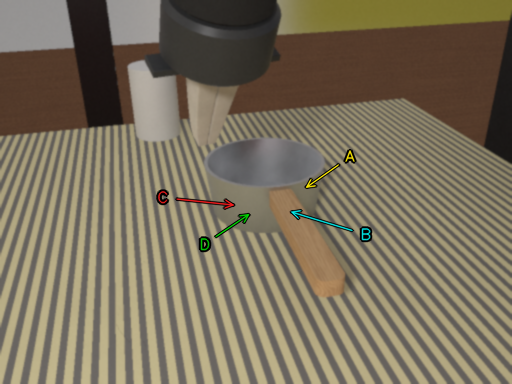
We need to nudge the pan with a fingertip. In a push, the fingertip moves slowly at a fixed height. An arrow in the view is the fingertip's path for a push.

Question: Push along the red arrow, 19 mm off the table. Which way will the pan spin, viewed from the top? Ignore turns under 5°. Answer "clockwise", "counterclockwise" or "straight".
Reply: counterclockwise
